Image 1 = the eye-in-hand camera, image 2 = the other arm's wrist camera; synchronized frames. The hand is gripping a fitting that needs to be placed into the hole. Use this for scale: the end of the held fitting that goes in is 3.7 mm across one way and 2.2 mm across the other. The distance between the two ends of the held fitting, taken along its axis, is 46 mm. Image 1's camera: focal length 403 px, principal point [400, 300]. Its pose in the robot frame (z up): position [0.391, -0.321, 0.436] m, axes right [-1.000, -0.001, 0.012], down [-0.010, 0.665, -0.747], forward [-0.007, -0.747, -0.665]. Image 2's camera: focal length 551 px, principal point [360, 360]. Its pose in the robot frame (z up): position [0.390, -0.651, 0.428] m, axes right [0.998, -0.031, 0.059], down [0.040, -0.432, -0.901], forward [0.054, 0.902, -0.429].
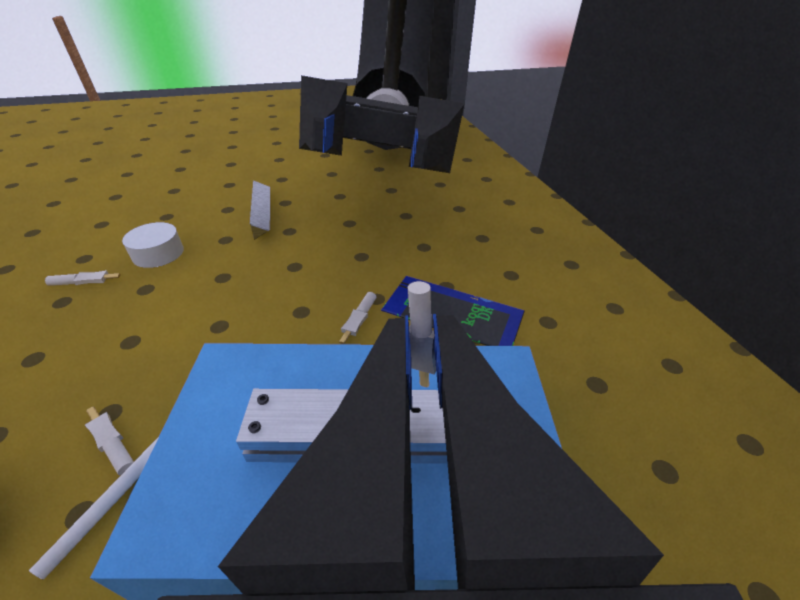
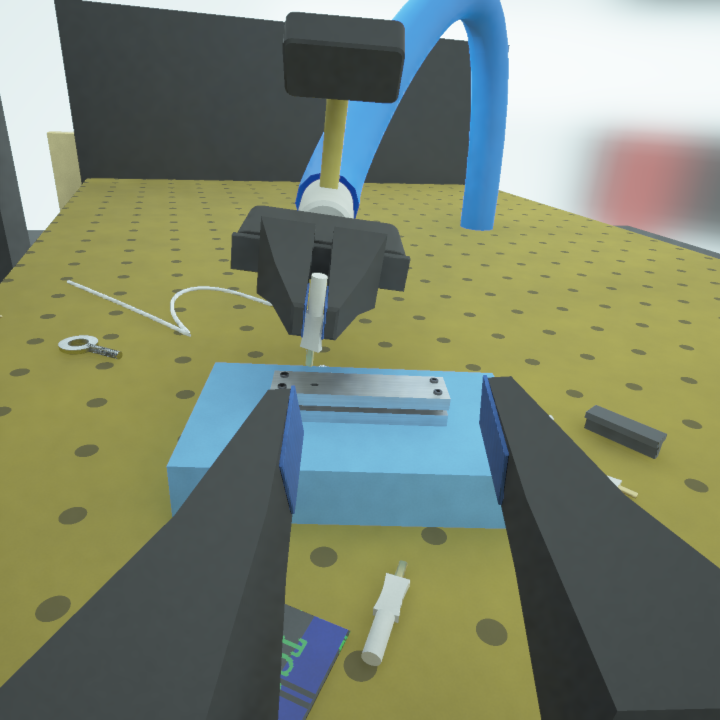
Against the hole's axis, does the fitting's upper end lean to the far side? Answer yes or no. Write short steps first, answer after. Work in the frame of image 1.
Tip at [424, 384]
30 mm back along its center line: [421, 325]
If it were straight, that would be at [429, 329]
The difference has a component of 3.6 px to the far side
At about 2.16 px/mm, that's 3.6 / 2.16 = 1.7 mm
Its upper end leans asin(1.7 / 30) = 3° that way, so its tip points to the near side
Answer: yes

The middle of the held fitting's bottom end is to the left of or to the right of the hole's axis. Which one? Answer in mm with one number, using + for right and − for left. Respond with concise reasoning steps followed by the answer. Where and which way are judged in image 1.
Tip at [424, 384], hole at [415, 410]
Gap along the axis ≈ 12.1 mm
Pushed straight in, it lands at [422, 403]
Its miss has a component of 6.7 px right
Scale that way ≈ 2.54 px/mm
Offset = 6.7 / 2.54 = 2.6 mm
Answer: +2.6

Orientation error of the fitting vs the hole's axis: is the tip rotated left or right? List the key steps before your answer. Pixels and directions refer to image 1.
Tip at [424, 384]
30 mm back along its center line: [421, 325]
If it were straight, that would be at [429, 329]
The difference has a component of 8.5 px left
At about 3.03 px/mm, that's 8.5 / 3.03 = 2.8 mm
Its upper end leans asin(2.8 / 30) = 5° that way, so its tip points right
Answer: right

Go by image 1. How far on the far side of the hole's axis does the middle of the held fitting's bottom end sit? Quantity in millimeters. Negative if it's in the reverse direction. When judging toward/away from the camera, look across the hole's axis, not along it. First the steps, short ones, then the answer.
Image 1: tip at [424, 384], hole at [415, 410]
Image 2: tip at [308, 365], hole at [314, 384]
Let g be the gap along the axis, d the offset away from image 1's camera, and s the offset to the right in image 1
s ≈ 2.6 mm
In image 1 it looks 9.5 mm out along the axis: 0.55 g + 0.84 d - 0.01 s = 9.5
In image 2 it looks 9.2 mm out along the axis: 0.88 g - 0.47 d + 0.06 s = 9.2
Solving: g = 12.1 mm, d = 3.4 mm
Answer: +3.4

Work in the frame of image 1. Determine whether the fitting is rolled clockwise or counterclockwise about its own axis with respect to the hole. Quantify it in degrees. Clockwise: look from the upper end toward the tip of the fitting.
Hard to tell from this view: somewhere between 27° clockwise and 1° counterclockwise. A closer look or another angle would help.
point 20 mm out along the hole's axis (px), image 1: [417, 378]
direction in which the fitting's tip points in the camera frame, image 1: [0.08, 0.79, 0.61]
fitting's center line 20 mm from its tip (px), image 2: [313, 327]
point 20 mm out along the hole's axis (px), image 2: [315, 347]
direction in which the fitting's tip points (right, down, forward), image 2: [-0.15, 0.86, 0.48]
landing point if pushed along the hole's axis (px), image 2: [308, 387]

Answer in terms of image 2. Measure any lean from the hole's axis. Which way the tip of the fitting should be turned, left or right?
It should be turned to the right.

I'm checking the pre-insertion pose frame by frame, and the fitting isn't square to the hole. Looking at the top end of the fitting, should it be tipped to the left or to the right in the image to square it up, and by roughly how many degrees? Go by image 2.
To the left, about 5°
